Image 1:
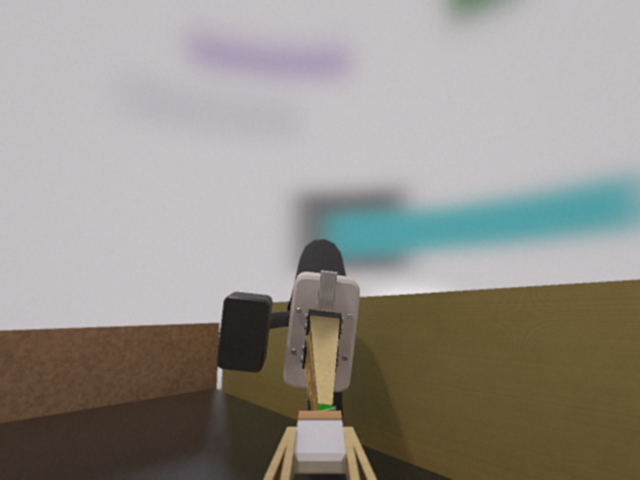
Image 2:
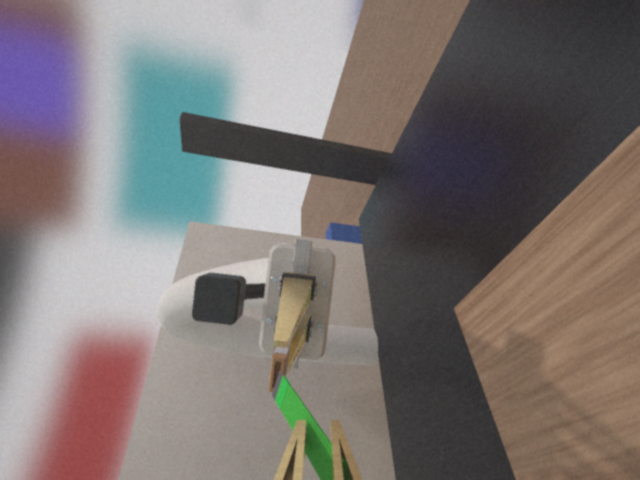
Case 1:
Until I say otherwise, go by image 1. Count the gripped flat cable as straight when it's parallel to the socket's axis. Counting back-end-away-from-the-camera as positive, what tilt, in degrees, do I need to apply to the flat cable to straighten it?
-25 degrees
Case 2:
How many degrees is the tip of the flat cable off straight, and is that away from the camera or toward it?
25°, toward the camera
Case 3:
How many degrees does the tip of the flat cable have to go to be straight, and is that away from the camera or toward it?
25°, away from the camera
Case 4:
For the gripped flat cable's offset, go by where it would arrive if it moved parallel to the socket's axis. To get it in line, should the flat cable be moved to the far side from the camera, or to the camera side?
To the camera side, 0.7 mm.
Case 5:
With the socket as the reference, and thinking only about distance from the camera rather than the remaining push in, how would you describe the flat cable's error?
Further from the camera than the target
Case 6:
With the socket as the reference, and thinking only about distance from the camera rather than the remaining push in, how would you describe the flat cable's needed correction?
Closer to the camera
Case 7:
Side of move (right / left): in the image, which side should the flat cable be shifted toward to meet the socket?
Left
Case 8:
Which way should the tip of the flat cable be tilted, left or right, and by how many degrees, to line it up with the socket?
Right, 2 degrees
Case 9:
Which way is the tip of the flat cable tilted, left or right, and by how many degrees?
Left, 2 degrees
